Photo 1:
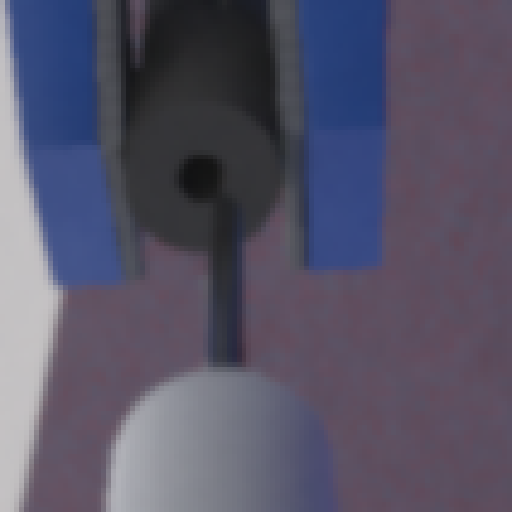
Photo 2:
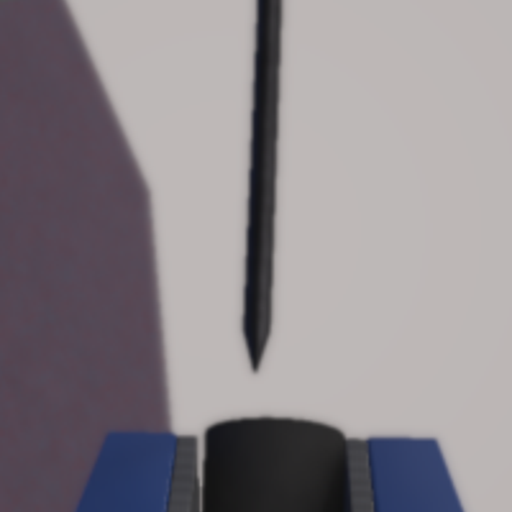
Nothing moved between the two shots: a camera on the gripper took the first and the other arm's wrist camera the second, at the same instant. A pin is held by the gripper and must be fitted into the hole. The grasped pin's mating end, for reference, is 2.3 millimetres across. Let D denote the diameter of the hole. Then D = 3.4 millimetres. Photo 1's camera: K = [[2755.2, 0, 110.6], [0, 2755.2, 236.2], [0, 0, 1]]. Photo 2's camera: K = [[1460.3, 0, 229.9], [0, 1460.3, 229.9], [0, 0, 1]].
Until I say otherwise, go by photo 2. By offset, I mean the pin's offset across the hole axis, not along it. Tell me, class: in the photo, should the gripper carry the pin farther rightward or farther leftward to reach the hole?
It should carry it farther rightward.
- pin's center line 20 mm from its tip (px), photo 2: [264, 138]
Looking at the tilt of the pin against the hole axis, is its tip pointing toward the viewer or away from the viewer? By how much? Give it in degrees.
3 deg toward
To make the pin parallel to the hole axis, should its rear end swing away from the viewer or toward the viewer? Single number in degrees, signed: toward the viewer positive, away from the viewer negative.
3
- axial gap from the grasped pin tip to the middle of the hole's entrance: 4.6 mm
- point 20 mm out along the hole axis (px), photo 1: [198, 280]
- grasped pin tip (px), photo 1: [226, 196]
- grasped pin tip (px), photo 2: [255, 373]
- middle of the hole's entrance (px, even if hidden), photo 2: [275, 435]
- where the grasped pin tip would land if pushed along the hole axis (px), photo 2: [253, 434]
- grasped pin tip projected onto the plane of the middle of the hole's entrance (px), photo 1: [226, 174]
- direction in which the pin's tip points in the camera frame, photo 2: [-0.04, 0.90, -0.42]
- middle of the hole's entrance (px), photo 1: [202, 178]
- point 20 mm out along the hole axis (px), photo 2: [282, 187]
